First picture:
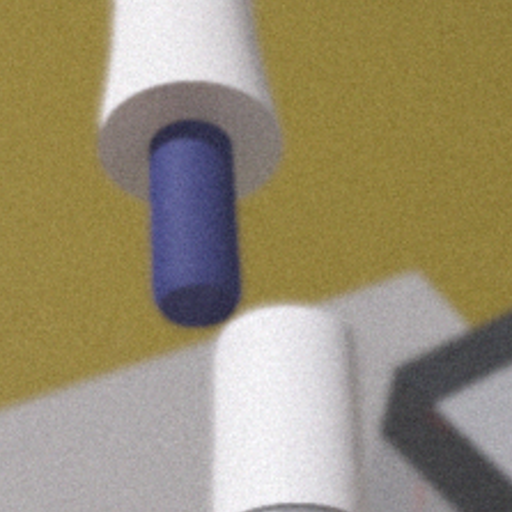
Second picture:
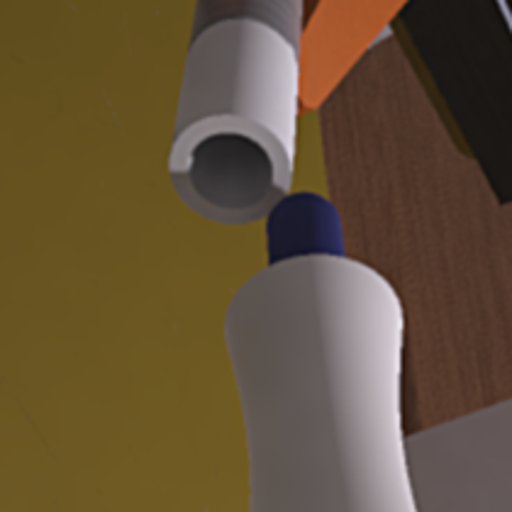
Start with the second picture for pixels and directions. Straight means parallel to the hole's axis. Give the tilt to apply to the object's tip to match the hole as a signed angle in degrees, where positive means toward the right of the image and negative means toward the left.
+5°
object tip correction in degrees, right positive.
5
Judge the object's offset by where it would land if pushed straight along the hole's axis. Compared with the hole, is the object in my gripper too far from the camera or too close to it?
It's too far from the camera.
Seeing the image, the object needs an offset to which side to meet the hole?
The left
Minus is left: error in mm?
6.2 mm
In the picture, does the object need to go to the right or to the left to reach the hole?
It needs to go to the left.
